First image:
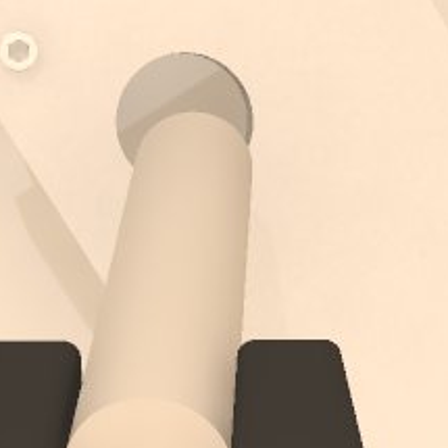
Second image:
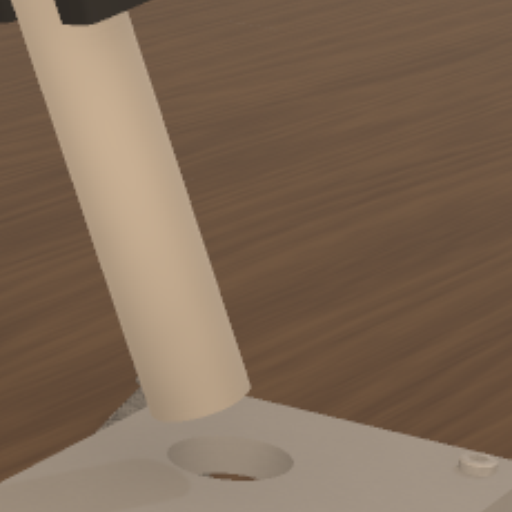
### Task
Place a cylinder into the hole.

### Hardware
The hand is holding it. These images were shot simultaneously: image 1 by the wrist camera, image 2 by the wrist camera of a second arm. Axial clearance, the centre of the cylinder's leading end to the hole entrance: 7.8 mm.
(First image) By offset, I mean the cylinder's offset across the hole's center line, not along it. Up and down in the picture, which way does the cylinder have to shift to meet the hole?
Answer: Up
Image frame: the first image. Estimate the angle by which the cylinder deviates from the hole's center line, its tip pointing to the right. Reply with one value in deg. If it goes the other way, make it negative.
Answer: 9
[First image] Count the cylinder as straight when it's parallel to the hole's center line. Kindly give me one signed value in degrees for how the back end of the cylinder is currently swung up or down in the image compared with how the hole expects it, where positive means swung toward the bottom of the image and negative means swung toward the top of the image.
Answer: +18°
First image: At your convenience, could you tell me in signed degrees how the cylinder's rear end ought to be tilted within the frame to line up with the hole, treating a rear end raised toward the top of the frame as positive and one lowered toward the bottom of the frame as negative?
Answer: +18°
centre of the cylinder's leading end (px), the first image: [193, 167]
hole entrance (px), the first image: [184, 121]
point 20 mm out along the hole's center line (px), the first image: [205, 126]
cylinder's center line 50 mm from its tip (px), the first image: [159, 397]
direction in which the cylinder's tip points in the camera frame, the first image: [0.02, -0.40, 0.92]
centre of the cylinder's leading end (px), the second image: [200, 399]
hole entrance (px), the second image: [229, 457]
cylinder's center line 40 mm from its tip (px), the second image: [94, 82]
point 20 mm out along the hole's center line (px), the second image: [238, 296]
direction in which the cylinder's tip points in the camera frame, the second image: [0.33, 0.93, 0.17]
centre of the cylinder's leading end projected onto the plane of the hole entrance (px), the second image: [197, 462]
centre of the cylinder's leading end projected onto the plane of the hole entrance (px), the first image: [186, 164]
